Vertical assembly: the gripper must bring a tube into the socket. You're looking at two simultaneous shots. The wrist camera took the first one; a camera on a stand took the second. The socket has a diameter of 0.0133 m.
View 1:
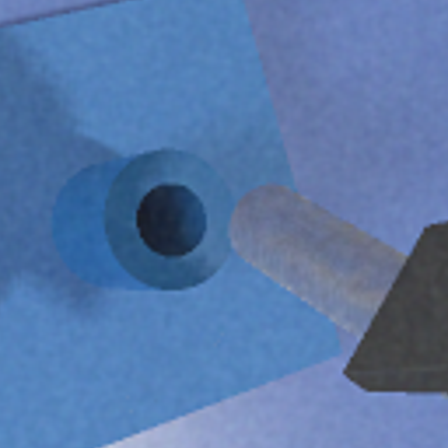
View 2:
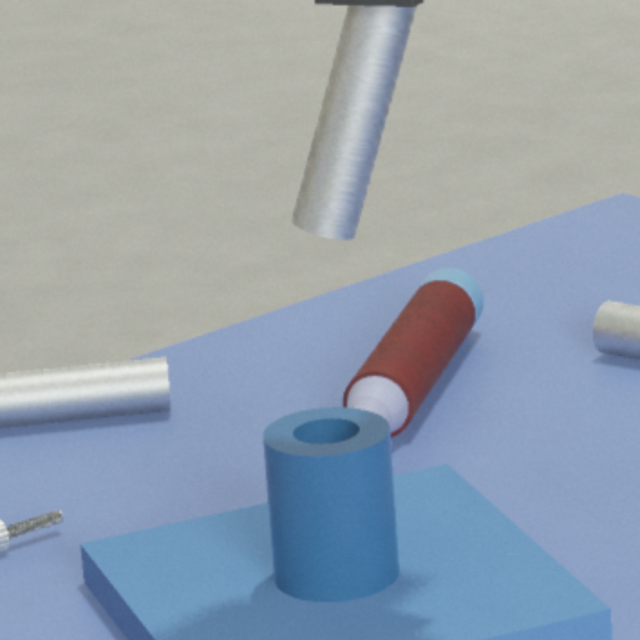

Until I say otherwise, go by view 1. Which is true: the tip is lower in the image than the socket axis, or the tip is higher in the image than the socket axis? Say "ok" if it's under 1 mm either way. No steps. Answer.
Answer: lower

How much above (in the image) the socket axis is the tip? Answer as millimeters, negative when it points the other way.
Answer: -2.1

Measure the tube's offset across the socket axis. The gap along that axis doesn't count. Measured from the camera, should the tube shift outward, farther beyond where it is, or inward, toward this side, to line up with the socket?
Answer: Outward

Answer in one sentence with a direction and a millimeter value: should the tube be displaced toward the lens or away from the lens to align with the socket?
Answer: It should be displaced 1.7 mm away from the lens.
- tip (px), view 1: (267, 224)
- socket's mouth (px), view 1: (172, 220)
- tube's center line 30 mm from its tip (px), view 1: (370, 289)
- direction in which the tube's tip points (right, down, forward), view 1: [-0.55, -0.38, 0.75]
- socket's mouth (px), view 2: (326, 431)
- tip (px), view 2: (323, 228)
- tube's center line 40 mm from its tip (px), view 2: (375, 31)
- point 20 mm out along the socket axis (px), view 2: (319, 336)
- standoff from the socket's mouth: 42.7 mm
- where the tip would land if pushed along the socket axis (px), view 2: (338, 432)
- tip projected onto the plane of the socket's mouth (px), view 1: (164, 232)

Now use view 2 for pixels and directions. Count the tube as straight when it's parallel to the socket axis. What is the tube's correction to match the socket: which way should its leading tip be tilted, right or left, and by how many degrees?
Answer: Right, 18 degrees

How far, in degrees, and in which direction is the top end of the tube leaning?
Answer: 18° to the right
